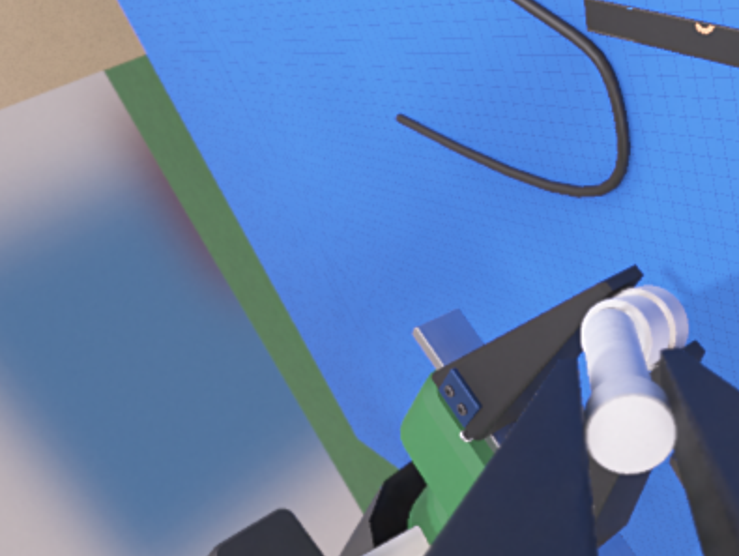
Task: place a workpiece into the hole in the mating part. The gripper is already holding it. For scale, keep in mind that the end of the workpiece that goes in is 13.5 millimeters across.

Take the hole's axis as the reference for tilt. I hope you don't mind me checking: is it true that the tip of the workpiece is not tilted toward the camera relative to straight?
Yes
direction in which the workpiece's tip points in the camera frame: [-0.03, -0.33, 0.94]
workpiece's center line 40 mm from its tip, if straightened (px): (527,361)
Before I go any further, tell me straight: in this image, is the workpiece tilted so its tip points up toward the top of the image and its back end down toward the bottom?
Yes
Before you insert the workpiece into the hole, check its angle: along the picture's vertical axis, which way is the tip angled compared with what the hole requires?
Up
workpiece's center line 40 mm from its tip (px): (626,410)
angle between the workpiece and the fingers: 0°
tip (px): (610,333)
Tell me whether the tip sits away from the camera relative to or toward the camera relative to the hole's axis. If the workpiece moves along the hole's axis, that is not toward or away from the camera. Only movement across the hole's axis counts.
toward
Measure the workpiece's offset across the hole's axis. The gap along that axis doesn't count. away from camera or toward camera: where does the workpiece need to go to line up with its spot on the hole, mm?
away from camera, 1.7 mm
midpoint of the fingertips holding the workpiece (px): (621,384)
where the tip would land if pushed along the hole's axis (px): (618,330)
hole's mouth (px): (615,338)
